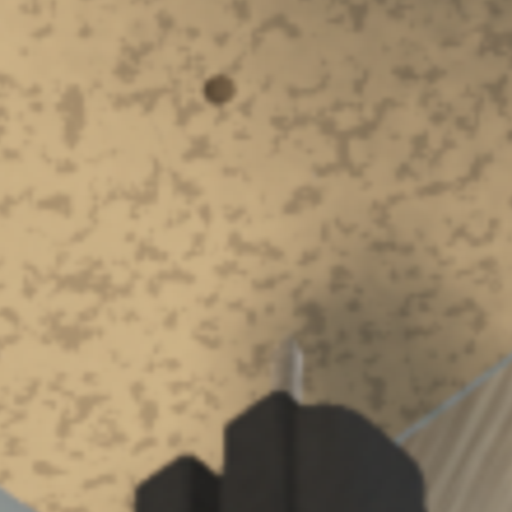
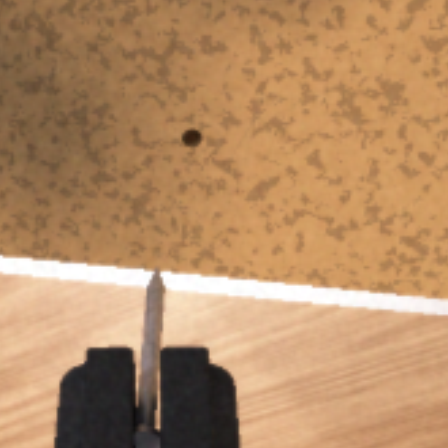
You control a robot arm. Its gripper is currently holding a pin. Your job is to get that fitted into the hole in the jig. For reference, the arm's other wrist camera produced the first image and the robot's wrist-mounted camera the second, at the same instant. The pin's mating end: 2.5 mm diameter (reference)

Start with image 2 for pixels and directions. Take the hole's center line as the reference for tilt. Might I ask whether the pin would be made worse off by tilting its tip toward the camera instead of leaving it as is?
Yes
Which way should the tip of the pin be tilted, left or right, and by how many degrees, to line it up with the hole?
Right, 6 degrees
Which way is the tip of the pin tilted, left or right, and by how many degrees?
Left, 6 degrees
